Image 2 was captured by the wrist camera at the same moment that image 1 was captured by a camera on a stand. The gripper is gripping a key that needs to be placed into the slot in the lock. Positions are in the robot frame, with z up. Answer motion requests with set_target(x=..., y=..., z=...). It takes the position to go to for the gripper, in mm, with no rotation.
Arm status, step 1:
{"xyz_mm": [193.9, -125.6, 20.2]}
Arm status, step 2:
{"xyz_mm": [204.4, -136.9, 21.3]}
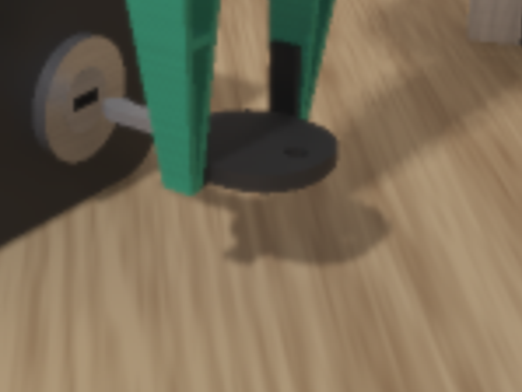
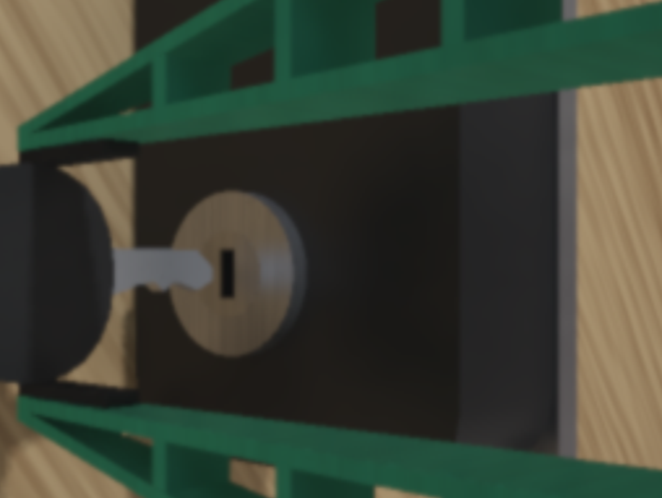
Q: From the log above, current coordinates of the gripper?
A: [204.4, -136.9, 21.3]
